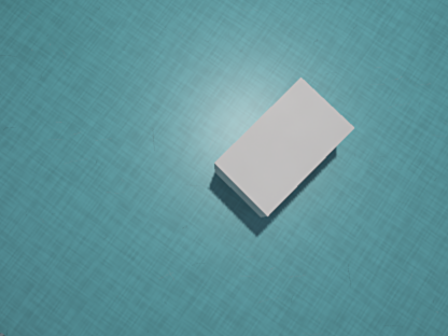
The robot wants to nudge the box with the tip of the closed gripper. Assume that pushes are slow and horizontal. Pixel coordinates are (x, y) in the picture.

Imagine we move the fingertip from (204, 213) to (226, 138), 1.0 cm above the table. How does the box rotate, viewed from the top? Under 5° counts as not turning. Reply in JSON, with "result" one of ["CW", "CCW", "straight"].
{"result": "CW"}
